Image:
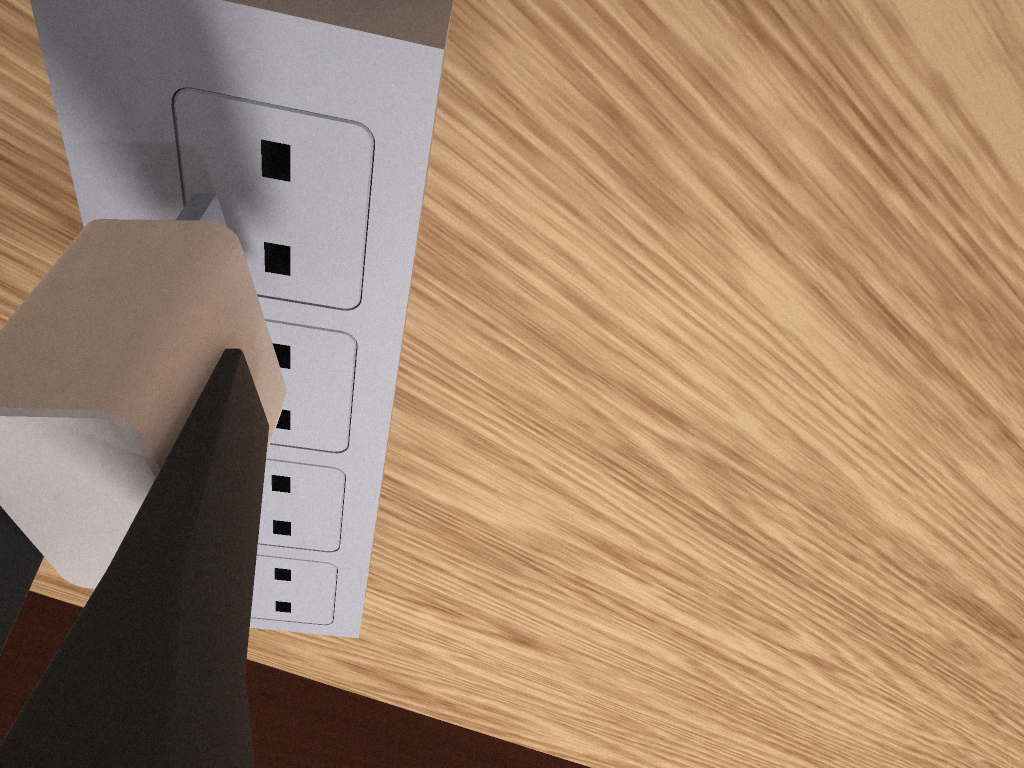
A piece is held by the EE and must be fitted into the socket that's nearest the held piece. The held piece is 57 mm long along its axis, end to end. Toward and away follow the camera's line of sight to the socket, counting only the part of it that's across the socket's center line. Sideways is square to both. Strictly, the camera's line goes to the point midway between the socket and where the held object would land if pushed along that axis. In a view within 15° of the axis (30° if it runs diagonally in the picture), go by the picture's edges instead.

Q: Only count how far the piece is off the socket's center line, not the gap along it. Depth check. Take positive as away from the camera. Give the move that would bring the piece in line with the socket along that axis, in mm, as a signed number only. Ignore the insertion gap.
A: -7

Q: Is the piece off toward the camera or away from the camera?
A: away from the camera

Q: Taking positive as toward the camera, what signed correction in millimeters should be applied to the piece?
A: +7 mm

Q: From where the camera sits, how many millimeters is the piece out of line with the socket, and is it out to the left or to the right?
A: 4 mm, to the left

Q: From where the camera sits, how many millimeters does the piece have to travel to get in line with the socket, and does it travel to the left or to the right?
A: 4 mm, to the right

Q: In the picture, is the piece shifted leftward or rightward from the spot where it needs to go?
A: It's shifted leftward.

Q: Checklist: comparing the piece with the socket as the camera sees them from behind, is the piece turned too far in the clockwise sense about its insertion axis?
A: No
